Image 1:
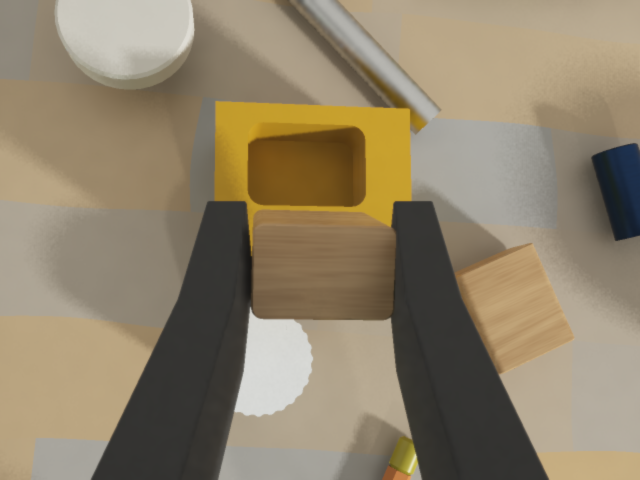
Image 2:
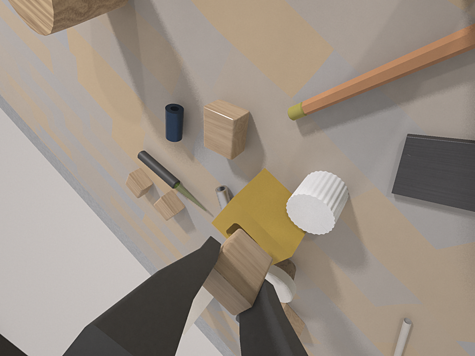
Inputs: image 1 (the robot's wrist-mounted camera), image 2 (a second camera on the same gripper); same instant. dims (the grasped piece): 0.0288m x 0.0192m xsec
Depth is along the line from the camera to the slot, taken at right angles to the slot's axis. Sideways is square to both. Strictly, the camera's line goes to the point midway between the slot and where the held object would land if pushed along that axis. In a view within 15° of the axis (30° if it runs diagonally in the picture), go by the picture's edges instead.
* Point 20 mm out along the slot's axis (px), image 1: (317,146)
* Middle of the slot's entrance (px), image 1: (307,164)
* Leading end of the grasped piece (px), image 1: (310,249)
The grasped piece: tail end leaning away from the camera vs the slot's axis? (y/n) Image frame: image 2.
No
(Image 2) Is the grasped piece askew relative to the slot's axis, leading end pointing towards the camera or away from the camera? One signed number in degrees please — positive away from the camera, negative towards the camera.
13
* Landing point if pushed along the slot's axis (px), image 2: (262,232)
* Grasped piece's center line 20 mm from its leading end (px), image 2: (234,272)
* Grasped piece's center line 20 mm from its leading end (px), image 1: (318,262)
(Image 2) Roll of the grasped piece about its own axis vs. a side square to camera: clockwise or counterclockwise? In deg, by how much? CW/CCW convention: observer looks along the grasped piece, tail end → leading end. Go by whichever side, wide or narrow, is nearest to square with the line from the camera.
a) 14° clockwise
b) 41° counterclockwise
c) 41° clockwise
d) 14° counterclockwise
a
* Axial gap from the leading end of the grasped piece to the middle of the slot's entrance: 16.9 mm
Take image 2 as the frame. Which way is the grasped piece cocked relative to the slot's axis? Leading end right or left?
Left
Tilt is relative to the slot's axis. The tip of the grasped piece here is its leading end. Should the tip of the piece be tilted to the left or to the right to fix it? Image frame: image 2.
The tip should be tilted to the right.
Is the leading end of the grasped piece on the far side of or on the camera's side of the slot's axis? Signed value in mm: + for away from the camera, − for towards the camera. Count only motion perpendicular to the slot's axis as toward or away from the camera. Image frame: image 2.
-24.8
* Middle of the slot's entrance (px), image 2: (245,242)
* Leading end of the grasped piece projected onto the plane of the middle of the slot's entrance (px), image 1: (302,255)
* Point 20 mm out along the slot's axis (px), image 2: (229,261)
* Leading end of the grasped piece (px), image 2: (248,250)
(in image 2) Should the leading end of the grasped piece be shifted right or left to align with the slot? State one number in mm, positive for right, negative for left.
-5.1
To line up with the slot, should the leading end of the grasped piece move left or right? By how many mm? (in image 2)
5.1 mm left
